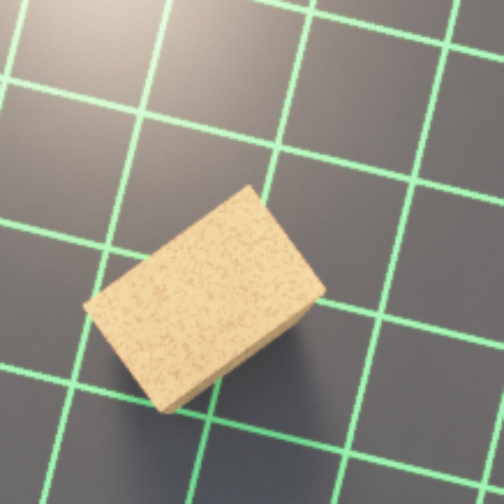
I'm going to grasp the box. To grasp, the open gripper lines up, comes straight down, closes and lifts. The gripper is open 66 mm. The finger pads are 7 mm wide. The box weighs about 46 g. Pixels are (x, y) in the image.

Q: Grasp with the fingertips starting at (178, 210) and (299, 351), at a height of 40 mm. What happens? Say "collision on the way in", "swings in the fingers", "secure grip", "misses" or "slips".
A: secure grip
